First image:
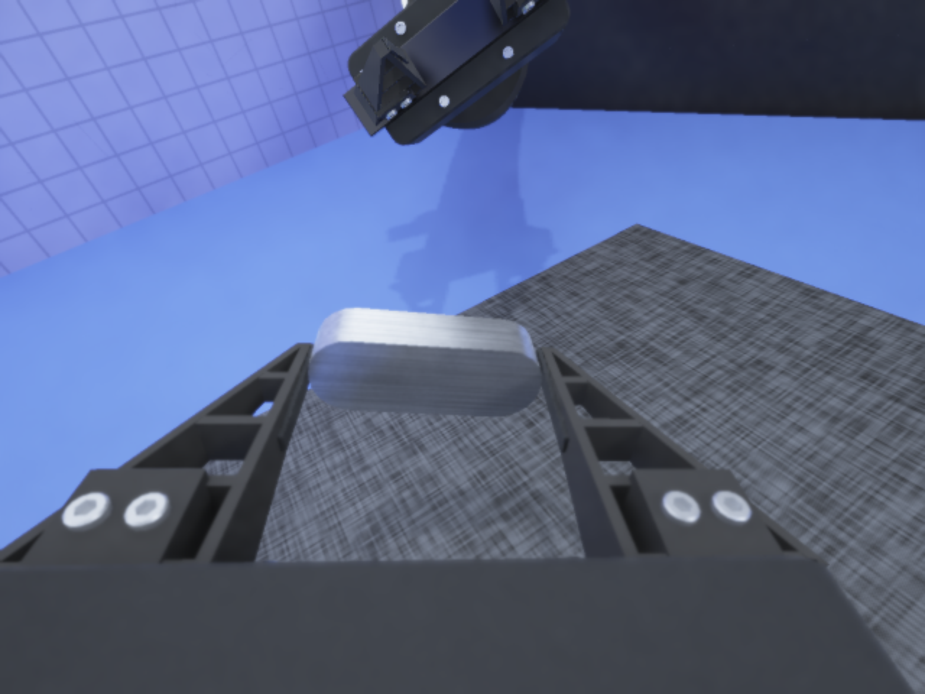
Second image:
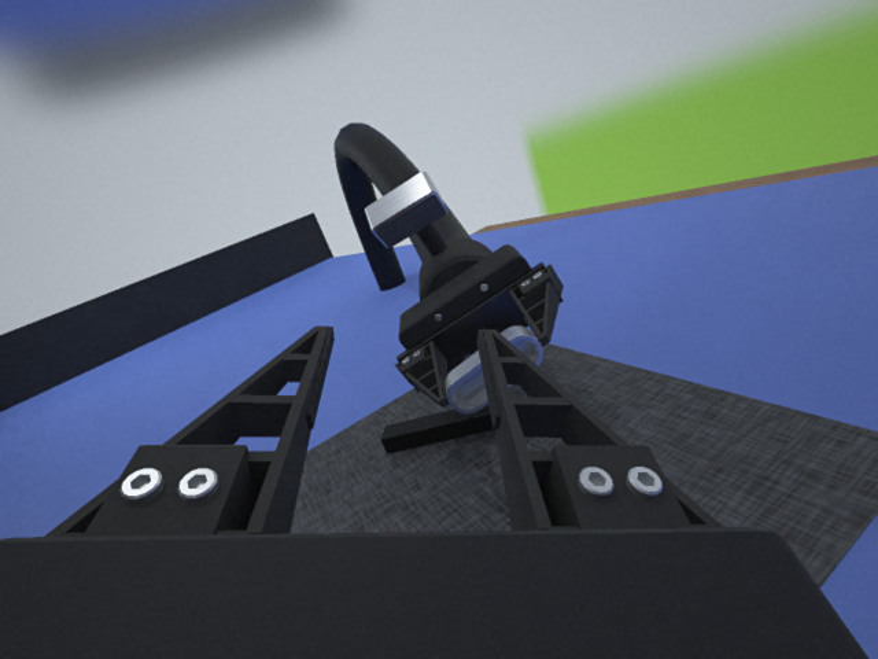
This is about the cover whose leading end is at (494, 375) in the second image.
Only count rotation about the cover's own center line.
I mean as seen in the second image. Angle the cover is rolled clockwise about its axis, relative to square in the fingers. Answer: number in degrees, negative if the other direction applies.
-5
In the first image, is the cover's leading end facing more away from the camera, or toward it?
away
